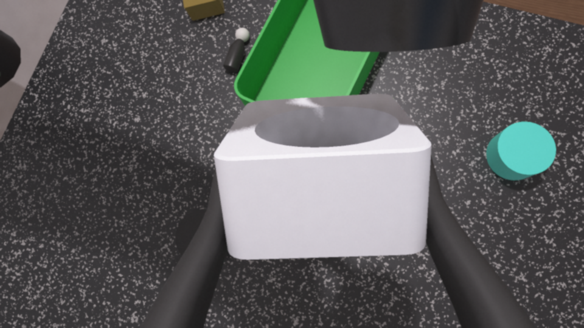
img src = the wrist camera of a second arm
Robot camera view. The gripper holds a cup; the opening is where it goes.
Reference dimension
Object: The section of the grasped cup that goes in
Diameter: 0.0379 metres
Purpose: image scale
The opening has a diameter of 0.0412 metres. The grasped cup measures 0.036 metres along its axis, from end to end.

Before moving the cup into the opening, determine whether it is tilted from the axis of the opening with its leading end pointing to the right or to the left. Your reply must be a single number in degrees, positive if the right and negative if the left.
-0.3
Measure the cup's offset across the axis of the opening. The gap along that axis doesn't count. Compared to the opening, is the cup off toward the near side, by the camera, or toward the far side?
Toward the far side, 3.7 mm.
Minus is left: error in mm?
19.3 mm
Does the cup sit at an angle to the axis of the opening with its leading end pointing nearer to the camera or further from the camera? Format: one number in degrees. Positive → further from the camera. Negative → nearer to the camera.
1.3
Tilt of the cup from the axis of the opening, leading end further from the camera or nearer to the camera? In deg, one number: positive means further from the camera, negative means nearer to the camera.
1.3
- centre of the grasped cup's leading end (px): (394, 41)
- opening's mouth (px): (325, 123)
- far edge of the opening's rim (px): (330, 106)
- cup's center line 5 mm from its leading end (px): (395, 21)
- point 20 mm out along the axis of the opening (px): (322, 52)
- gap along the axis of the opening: 21.5 mm
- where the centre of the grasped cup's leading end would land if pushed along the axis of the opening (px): (393, 118)
